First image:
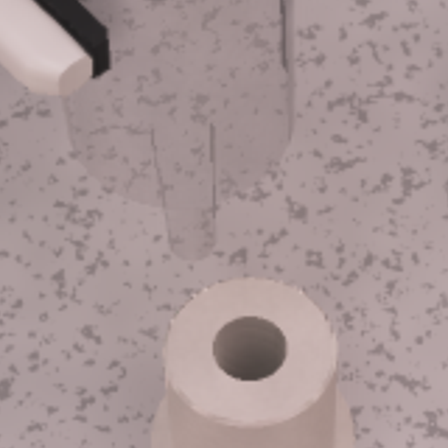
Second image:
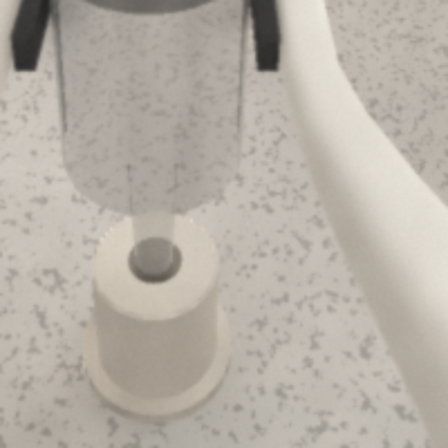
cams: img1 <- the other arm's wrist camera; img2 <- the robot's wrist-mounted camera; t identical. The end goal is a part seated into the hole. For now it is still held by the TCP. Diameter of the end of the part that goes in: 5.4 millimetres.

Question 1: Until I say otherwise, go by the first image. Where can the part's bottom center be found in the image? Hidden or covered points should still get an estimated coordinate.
(192, 241)

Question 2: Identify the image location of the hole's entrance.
(250, 348)

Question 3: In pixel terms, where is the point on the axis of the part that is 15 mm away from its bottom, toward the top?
(182, 133)

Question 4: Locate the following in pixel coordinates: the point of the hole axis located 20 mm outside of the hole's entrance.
(245, 216)

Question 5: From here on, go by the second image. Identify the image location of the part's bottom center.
(153, 258)

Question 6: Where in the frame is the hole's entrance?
(155, 259)

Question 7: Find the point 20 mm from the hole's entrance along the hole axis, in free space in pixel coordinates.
(151, 143)

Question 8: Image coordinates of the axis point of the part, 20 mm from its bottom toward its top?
(152, 129)

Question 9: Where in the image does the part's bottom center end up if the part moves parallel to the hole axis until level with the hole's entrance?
(155, 311)

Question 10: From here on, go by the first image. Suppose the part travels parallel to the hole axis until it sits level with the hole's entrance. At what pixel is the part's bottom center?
(197, 300)

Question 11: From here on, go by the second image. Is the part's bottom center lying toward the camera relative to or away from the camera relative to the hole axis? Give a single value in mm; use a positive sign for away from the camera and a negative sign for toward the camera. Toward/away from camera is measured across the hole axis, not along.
-7

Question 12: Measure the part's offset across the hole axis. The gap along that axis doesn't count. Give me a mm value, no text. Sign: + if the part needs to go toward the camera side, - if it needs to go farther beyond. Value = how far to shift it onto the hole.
-7

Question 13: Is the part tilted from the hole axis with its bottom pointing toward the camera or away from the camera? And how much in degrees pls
0°

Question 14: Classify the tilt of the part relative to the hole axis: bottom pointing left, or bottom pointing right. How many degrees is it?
left, 1°

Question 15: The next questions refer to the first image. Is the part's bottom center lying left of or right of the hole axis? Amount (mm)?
left, 5 mm

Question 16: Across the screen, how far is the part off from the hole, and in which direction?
5 mm to the left
